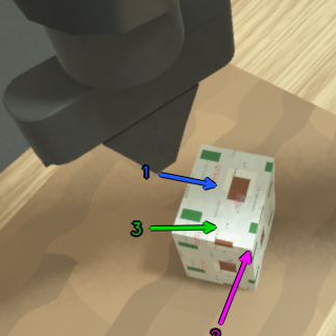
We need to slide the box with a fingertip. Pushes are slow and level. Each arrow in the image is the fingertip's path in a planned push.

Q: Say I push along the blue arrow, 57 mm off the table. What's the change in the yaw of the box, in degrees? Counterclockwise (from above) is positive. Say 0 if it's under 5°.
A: -26

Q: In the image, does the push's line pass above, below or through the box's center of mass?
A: Above it

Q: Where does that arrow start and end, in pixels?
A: From [160, 174] to [214, 185]
